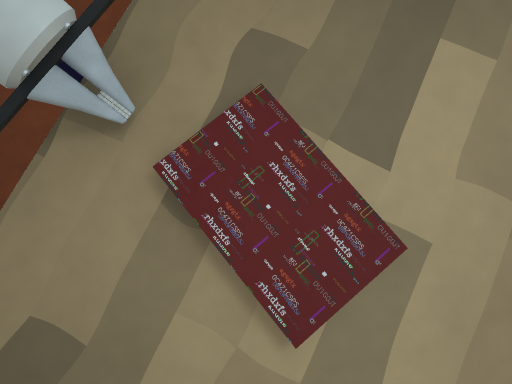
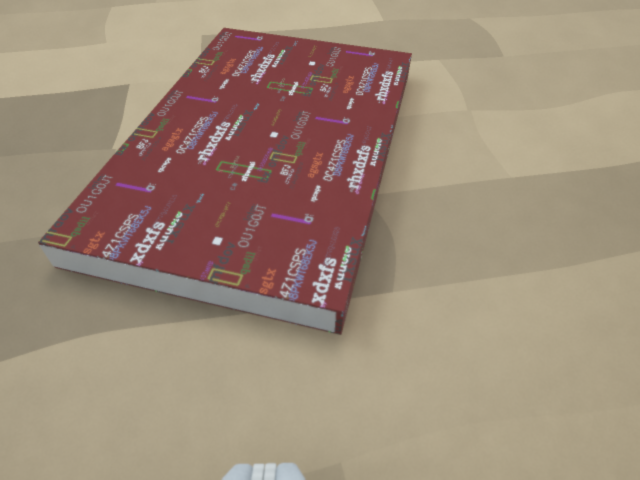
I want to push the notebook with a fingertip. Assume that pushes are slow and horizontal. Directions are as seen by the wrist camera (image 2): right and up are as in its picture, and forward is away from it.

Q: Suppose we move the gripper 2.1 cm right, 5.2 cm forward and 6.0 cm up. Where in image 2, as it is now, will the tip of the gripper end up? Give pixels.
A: (345, 218)

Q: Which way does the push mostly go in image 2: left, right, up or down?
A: up

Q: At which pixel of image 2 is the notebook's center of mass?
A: (266, 140)

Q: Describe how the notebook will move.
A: It slides, and turns counterclockwise by about 15° (seen from above).
